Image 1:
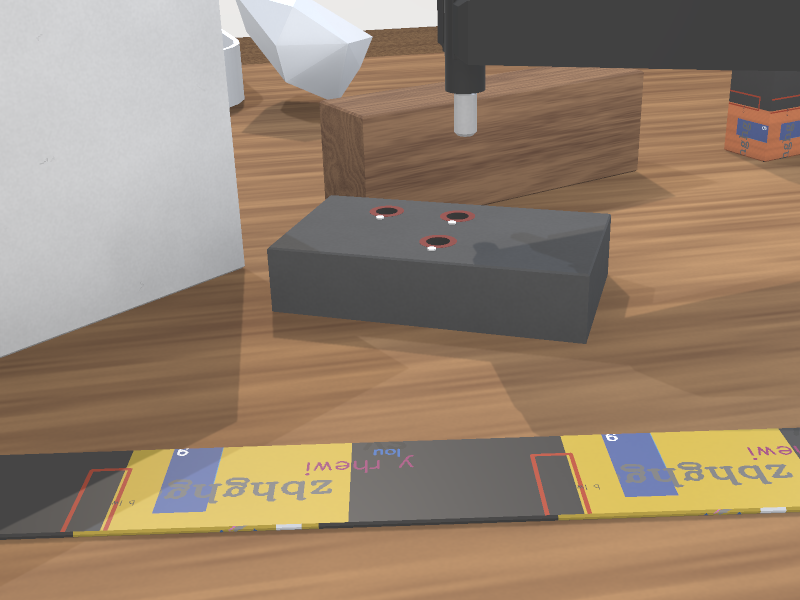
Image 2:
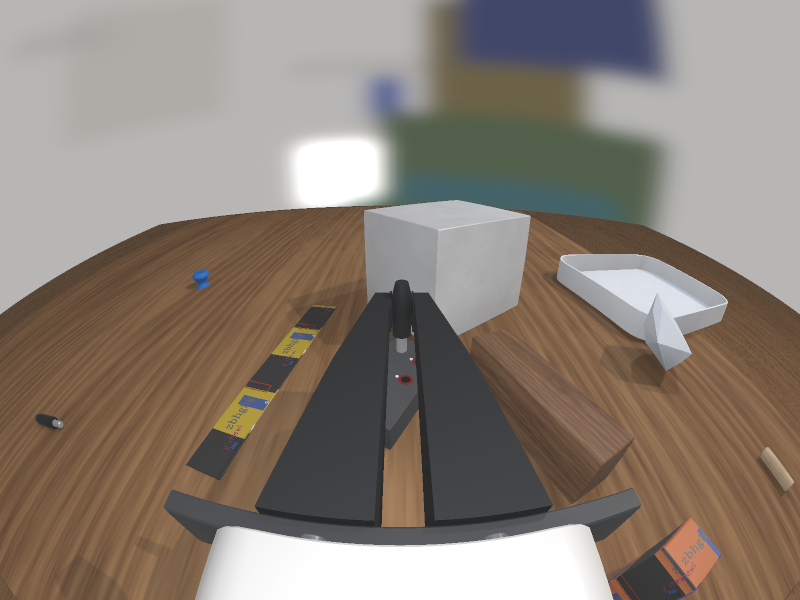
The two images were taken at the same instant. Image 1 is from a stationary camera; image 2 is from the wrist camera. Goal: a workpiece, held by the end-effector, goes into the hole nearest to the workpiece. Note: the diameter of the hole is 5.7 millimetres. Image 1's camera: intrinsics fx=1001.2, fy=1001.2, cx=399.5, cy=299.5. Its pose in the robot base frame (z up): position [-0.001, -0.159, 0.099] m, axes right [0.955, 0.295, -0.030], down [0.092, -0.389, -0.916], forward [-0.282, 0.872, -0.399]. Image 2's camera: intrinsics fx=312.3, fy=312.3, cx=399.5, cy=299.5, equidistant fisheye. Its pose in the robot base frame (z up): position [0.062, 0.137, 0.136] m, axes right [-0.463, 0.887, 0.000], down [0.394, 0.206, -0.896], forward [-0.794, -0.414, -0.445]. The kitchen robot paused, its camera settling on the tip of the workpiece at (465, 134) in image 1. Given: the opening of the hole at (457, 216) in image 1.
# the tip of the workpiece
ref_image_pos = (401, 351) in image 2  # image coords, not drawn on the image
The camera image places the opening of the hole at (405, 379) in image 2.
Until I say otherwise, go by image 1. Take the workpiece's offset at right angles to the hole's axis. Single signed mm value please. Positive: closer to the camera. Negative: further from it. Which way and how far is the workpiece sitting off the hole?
2
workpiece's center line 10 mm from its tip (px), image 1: (465, 93)
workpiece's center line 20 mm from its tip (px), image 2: (401, 318)
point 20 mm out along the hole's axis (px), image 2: (406, 351)
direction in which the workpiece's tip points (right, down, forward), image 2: [0.00, 0.90, 0.44]
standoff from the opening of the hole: 22 mm
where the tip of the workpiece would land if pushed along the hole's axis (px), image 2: (401, 381)
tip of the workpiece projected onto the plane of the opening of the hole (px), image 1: (465, 218)
